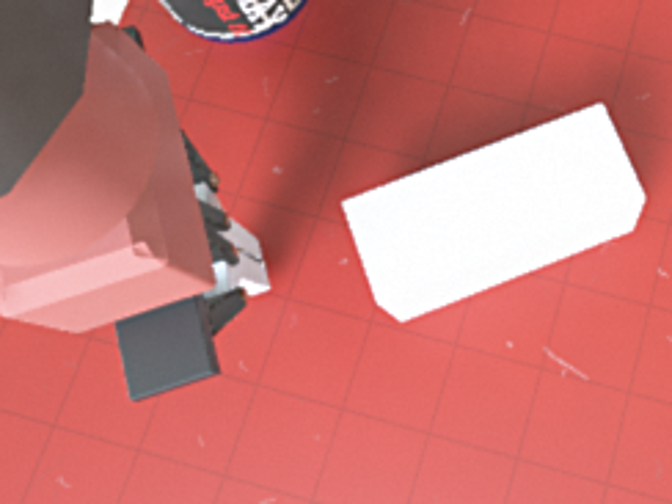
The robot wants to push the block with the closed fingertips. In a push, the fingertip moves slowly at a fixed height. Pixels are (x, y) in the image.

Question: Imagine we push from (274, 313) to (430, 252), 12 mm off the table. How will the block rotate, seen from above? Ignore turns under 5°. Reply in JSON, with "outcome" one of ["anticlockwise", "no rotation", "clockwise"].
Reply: {"outcome": "no rotation"}

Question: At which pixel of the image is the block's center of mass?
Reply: (497, 217)

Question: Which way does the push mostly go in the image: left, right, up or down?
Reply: right
